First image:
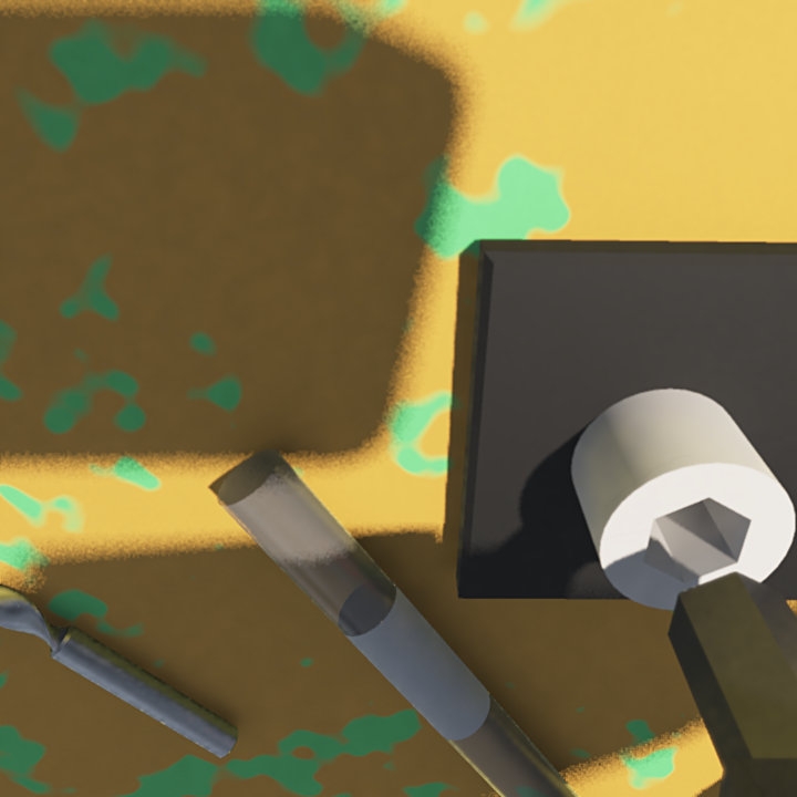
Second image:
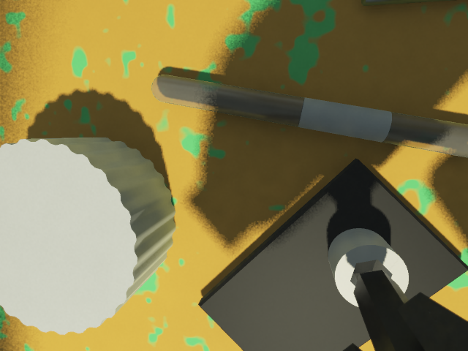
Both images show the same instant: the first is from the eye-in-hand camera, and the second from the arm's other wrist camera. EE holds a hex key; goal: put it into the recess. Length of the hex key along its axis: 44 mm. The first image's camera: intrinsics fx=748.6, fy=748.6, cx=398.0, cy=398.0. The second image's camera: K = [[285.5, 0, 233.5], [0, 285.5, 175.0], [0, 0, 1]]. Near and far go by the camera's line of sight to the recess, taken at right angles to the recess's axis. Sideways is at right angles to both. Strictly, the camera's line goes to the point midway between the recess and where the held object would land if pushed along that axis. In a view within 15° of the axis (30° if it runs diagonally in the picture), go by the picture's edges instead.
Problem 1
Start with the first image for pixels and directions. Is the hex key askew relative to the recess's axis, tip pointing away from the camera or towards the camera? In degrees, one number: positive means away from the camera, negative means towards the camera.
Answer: -1.3
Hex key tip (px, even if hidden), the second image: (374, 287)
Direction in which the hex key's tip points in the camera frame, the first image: [-0.02, -0.52, 0.85]
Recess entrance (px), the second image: (370, 277)
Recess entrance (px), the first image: (696, 541)
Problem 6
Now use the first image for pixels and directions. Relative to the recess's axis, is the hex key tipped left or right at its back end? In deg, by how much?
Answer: 0.0°
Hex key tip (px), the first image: (720, 608)
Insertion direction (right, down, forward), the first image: [-0.01, -0.51, 0.86]
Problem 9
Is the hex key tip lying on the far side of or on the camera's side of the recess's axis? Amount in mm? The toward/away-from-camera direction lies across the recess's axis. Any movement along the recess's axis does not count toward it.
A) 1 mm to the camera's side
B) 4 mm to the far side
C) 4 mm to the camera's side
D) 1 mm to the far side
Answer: D
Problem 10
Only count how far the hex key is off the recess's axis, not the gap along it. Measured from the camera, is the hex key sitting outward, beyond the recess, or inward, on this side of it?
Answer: Outward
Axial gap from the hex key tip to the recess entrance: 7 mm
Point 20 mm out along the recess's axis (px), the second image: (402, 332)
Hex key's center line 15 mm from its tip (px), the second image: (398, 332)
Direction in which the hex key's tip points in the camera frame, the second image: [0.21, -0.14, 0.97]
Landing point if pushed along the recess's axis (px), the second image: (366, 273)
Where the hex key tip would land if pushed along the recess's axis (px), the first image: (692, 553)
